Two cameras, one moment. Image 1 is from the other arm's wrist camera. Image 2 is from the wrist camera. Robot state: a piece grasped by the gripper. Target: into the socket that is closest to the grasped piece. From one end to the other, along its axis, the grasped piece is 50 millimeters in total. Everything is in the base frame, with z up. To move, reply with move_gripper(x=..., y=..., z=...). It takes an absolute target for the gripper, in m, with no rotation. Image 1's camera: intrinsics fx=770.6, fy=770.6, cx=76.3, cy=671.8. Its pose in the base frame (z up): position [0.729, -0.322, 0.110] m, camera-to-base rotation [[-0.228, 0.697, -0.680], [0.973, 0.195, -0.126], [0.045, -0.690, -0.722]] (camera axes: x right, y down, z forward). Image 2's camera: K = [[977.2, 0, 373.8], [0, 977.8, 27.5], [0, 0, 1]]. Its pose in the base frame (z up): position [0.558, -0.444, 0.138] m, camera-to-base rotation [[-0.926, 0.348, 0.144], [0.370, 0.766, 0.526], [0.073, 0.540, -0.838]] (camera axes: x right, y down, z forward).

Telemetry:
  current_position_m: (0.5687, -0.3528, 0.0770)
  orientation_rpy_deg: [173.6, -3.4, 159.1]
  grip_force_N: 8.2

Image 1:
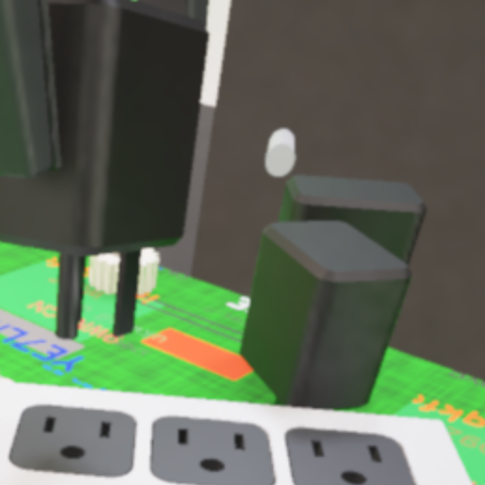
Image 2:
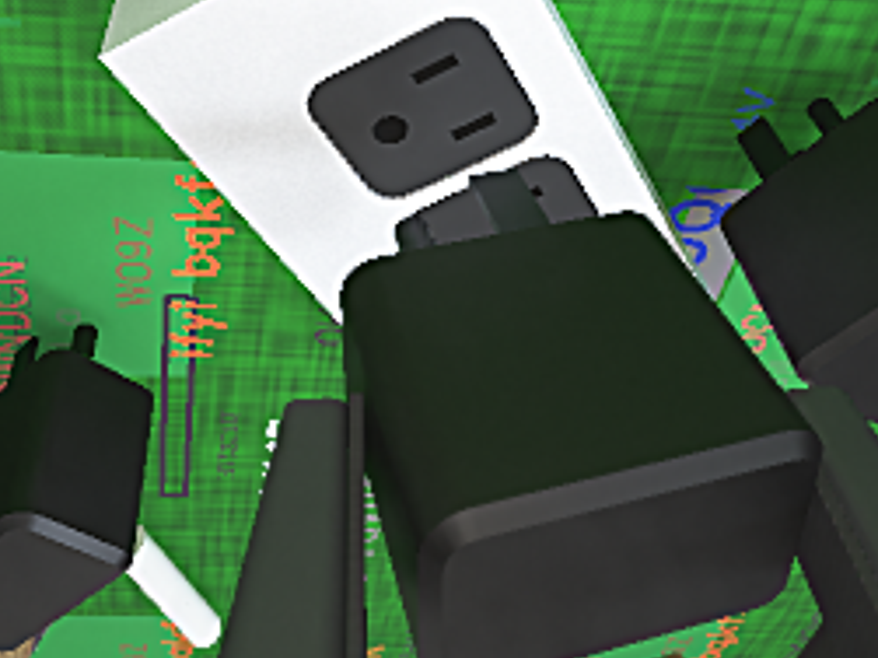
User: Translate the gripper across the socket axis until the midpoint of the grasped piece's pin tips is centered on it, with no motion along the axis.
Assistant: move_gripper(x=0.5697, y=-0.3531, z=0.0770)

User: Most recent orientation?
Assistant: [173.6, -3.4, 159.1]
